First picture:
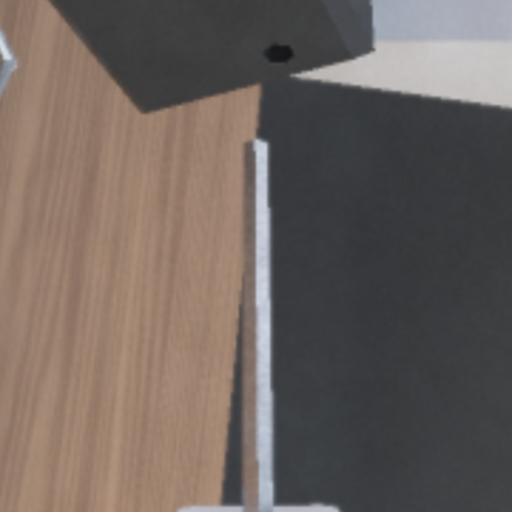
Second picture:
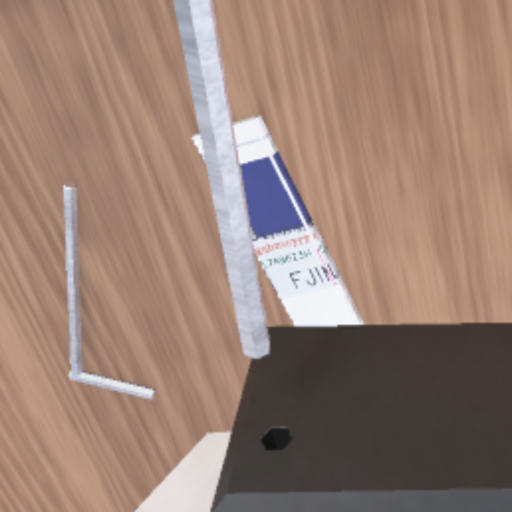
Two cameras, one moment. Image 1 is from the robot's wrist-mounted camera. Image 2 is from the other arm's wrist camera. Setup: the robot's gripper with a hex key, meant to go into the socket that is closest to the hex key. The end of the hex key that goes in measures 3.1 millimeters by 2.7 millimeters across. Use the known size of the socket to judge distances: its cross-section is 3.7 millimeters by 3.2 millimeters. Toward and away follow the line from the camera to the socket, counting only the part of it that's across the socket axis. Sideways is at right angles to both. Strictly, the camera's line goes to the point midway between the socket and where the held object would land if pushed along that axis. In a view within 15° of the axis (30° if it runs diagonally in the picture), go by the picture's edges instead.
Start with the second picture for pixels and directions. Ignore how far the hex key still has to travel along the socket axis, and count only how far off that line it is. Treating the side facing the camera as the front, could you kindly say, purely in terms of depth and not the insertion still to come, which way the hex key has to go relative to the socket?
Toward the front
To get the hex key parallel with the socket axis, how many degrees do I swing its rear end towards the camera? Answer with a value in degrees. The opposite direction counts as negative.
-3
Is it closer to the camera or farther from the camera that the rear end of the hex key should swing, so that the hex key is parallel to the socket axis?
Farther
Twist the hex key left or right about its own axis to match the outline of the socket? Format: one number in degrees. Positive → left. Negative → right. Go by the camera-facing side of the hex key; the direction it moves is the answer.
-23
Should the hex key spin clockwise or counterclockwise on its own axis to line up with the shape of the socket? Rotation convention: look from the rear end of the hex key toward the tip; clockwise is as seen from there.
Counterclockwise
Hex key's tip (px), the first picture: [254, 146]
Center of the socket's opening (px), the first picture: [278, 54]
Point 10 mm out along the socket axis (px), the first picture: [280, 127]
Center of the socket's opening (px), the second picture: [276, 438]
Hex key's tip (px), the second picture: [257, 349]
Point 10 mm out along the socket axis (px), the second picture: [259, 379]
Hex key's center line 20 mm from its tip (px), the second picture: [230, 204]
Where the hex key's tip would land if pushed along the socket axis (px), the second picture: [275, 416]
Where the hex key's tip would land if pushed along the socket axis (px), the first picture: [254, 65]
